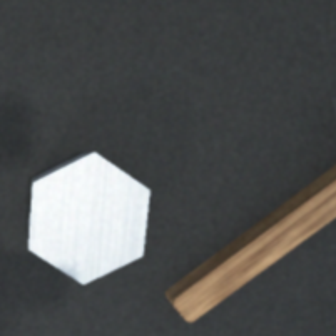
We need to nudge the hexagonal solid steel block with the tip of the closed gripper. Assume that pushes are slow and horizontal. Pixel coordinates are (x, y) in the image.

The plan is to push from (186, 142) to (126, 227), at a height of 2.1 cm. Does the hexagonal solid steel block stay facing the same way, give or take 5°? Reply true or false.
false
